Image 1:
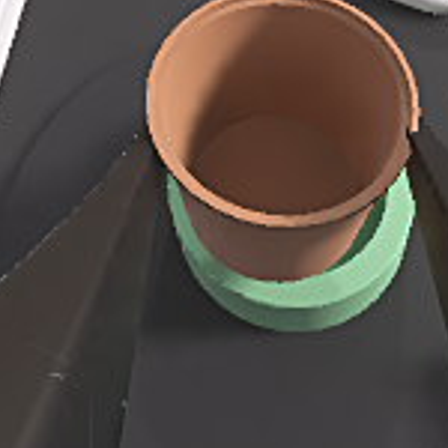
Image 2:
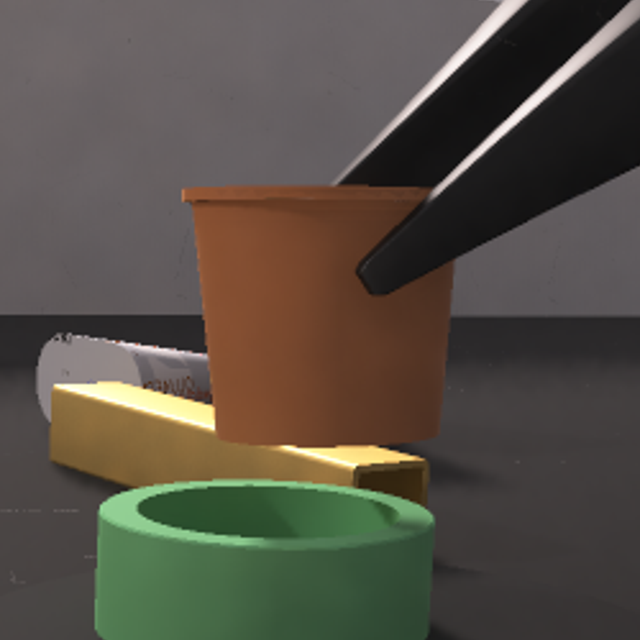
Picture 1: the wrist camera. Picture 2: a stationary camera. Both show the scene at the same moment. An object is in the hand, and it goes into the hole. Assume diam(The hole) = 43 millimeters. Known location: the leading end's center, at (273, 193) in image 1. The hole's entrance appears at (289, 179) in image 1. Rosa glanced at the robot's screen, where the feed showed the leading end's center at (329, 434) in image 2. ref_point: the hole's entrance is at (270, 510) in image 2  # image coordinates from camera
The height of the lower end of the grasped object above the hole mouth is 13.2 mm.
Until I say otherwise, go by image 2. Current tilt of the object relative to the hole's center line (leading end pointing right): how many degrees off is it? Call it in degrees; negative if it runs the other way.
3
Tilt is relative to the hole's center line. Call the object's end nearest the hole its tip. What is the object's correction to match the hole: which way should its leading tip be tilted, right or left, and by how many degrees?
Left, 3 degrees
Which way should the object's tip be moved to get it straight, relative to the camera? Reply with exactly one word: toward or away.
away
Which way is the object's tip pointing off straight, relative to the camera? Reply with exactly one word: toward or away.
toward
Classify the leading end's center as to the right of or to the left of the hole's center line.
right
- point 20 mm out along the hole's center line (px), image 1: (288, 141)
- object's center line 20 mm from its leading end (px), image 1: (276, 148)
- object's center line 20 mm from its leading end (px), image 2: (328, 313)
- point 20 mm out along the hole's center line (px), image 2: (276, 390)
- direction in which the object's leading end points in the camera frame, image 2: [0.00, 1.00, 0.07]
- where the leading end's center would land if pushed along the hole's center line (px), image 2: (324, 513)
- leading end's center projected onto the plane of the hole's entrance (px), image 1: (275, 216)
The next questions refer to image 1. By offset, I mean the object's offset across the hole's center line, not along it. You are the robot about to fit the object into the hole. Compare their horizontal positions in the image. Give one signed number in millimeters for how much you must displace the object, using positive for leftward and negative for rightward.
-3 mm
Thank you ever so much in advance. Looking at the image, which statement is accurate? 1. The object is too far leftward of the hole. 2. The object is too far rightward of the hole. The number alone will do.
1
